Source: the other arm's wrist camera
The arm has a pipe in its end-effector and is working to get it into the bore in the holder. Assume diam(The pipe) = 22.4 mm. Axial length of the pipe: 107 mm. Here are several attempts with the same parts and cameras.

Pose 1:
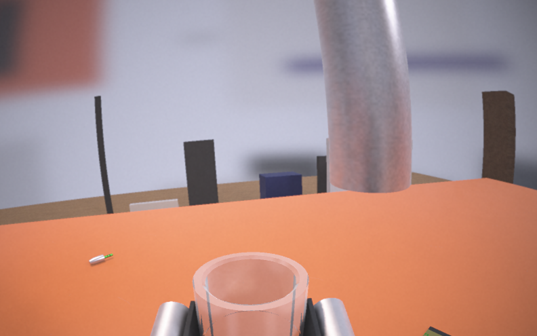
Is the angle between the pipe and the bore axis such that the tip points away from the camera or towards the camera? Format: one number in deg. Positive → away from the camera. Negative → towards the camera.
5
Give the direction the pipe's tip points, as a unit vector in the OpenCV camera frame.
[0.10, 0.95, 0.30]
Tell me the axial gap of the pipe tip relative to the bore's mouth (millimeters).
23.0 mm

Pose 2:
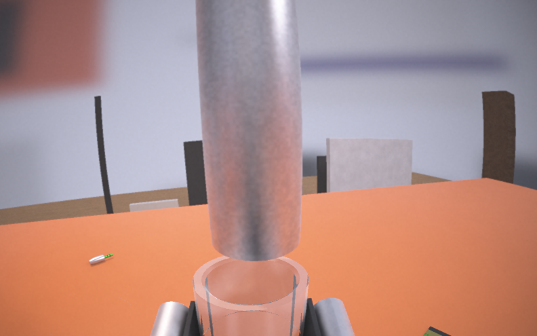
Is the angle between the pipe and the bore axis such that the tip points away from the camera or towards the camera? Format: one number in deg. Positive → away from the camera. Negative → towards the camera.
6
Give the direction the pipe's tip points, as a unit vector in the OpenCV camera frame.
[0.05, 0.94, 0.34]
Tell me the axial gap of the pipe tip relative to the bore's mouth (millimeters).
9.5 mm

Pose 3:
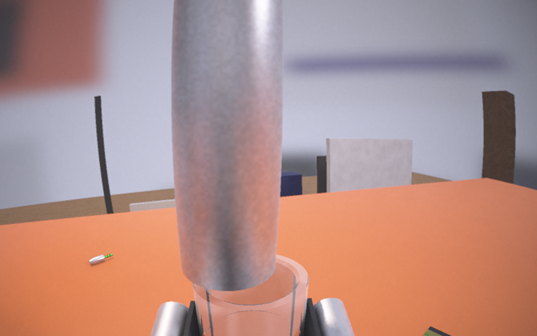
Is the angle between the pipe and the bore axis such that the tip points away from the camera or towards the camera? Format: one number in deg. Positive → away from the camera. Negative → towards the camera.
4
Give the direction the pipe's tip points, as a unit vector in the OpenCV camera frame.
[-0.01, 0.95, 0.31]
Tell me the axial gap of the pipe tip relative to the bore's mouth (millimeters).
5.5 mm
